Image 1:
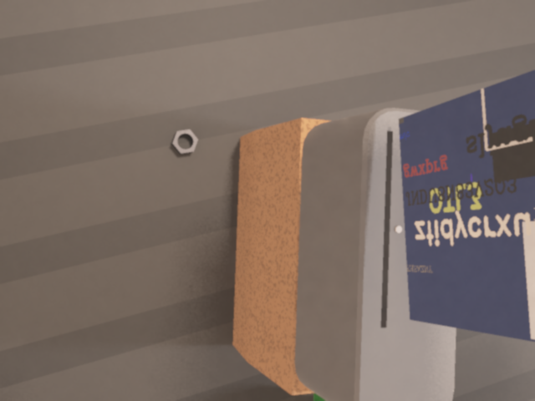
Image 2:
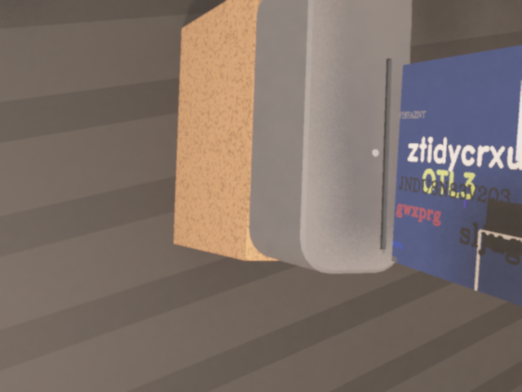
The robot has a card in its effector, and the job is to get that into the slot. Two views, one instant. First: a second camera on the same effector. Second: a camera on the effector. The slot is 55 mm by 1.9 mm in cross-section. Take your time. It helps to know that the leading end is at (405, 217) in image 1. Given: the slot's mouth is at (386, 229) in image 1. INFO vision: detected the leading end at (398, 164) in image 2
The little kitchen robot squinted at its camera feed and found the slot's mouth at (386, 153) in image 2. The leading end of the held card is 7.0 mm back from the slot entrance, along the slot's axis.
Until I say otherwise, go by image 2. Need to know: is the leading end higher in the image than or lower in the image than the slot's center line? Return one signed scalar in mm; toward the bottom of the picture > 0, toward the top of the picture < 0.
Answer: +3.3
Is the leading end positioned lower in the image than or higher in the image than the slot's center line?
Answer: lower
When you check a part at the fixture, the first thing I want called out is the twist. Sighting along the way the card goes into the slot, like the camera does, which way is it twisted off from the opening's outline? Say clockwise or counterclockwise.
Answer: counterclockwise
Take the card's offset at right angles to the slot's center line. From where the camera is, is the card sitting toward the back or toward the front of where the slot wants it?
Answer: front
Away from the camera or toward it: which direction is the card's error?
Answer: Toward the camera.
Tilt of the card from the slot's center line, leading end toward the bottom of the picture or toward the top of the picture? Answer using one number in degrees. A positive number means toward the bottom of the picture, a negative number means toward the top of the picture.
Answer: -5
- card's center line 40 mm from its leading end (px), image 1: (520, 207)
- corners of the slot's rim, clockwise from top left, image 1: (387, 132), (392, 132), (386, 326), (380, 326)
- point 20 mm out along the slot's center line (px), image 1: (433, 233)
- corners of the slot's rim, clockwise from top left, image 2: (386, 59), (392, 60), (385, 247), (380, 247)
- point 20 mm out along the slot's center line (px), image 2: (432, 149)
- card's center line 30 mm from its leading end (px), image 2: (479, 171)
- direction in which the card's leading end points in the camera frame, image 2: [-0.39, -0.09, 0.92]
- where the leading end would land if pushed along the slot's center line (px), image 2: (383, 165)
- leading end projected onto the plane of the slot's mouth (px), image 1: (389, 216)
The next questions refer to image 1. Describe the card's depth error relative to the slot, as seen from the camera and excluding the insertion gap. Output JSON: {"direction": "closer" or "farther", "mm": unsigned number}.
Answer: {"direction": "farther", "mm": 0.7}
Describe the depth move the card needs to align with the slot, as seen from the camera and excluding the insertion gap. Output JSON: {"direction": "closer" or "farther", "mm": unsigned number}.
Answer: {"direction": "closer", "mm": 0.7}
